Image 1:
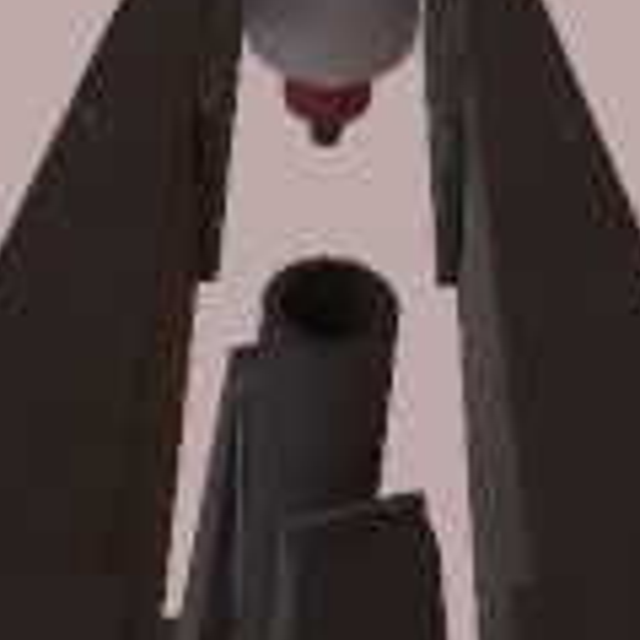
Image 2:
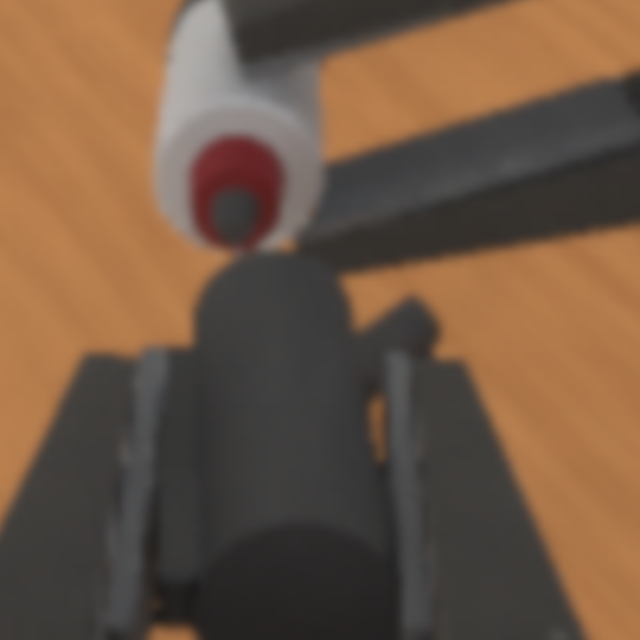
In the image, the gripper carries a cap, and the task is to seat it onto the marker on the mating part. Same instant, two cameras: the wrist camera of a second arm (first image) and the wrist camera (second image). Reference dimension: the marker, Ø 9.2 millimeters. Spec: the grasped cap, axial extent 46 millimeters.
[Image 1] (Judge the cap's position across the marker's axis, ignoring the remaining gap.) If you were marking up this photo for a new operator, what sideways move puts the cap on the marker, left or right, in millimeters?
Left, 1 mm
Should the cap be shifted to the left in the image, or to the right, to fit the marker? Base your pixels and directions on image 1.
It should be shifted to the left.
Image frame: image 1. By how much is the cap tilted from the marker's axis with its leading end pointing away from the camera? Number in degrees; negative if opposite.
3
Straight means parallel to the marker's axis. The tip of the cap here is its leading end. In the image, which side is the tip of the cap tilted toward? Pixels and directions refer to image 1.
Right
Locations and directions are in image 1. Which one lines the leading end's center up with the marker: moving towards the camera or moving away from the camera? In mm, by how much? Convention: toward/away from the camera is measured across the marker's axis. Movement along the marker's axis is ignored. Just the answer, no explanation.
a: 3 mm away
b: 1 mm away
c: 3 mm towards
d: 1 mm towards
a
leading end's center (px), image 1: (330, 303)
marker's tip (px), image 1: (325, 137)
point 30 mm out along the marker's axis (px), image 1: (315, 371)
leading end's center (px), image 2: (272, 323)
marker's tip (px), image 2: (234, 233)
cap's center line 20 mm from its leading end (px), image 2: (282, 431)
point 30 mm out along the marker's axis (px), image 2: (224, 395)
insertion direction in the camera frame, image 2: [-0.01, -0.32, 0.95]
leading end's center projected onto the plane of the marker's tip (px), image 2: (274, 236)
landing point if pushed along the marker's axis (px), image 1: (337, 163)
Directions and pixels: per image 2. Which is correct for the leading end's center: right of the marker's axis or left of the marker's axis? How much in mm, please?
4 mm right
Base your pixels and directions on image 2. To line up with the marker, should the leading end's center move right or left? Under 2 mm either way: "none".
left
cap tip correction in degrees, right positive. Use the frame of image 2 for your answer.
2
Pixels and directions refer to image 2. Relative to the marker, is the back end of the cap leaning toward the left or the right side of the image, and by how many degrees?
Toward the right side, 2 degrees
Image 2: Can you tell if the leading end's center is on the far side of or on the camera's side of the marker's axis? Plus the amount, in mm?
0 mm
